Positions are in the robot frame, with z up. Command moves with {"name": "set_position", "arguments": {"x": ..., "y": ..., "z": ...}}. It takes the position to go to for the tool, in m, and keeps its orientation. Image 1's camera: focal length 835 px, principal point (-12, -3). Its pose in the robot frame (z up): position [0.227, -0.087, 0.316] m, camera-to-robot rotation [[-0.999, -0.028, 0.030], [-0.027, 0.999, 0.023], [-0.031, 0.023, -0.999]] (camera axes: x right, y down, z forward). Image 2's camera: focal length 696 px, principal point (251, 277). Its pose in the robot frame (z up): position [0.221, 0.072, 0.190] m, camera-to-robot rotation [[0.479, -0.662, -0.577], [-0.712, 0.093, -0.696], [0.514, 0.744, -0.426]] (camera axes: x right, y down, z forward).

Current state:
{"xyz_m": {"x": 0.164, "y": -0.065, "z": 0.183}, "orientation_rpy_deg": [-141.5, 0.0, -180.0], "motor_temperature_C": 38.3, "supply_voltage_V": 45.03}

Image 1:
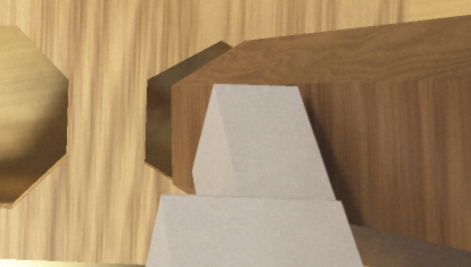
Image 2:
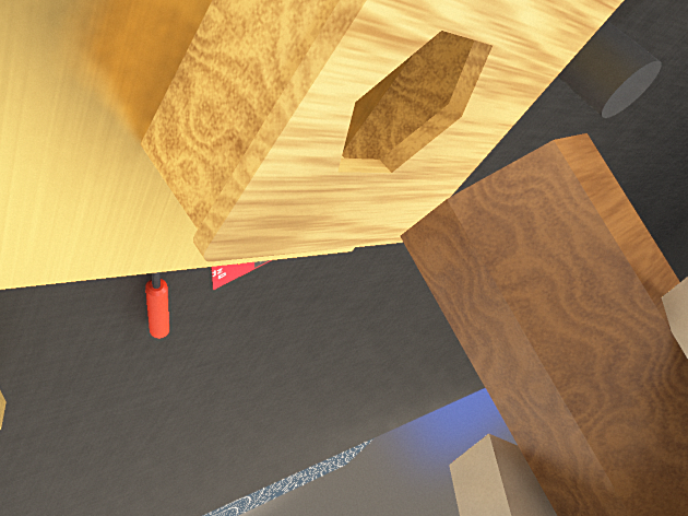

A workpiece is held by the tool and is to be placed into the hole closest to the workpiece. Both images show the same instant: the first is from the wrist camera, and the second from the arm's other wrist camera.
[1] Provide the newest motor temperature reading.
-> 38.3 C
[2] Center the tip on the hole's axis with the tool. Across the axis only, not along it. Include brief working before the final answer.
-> Now at {"x": 0.164, "y": -0.065, "z": 0.183}
Move by {"x": 0.000, "y": 0.002, "z": 0.000}
x: 0.164 + 0.000 = 0.164
y: -0.065 + 0.002 = -0.063
z: 0.183 + 0.000 = 0.183
=> {"name": "set_position", "arguments": {"x": 0.164, "y": -0.063, "z": 0.183}}
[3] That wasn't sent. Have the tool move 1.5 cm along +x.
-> {"name": "set_position", "arguments": {"x": 0.179, "y": -0.065, "z": 0.183}}
